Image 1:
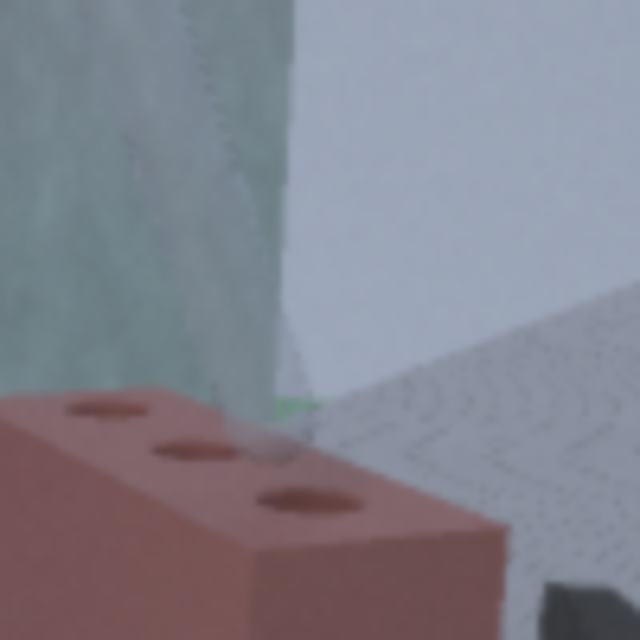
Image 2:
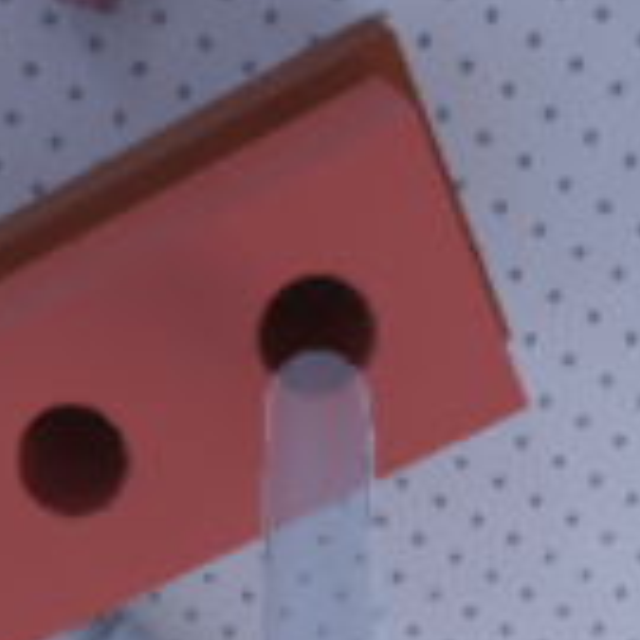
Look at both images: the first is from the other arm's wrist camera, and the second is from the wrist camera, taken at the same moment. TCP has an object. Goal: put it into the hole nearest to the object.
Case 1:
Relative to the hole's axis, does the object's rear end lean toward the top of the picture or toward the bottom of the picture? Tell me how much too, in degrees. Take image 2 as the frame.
down, 21.0 degrees
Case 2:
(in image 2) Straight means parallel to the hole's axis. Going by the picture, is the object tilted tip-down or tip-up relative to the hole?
tip-up
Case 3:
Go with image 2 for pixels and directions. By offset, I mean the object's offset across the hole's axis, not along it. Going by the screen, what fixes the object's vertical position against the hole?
Bring it higher
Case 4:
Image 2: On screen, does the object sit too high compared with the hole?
No
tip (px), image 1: (285, 461)
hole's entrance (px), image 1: (310, 500)
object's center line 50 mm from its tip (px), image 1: (165, 105)
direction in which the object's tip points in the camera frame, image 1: [0.34, 0.91, 0.23]
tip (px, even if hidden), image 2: (316, 378)
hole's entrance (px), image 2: (316, 337)
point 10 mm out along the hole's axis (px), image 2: (320, 354)
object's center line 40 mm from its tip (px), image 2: (320, 590)
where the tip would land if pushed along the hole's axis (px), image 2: (314, 368)
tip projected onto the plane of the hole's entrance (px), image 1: (283, 499)
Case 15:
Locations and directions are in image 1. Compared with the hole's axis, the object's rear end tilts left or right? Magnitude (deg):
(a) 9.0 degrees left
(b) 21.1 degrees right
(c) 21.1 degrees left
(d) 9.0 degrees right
c
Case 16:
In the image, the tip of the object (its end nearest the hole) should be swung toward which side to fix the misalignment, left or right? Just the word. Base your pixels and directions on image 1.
left
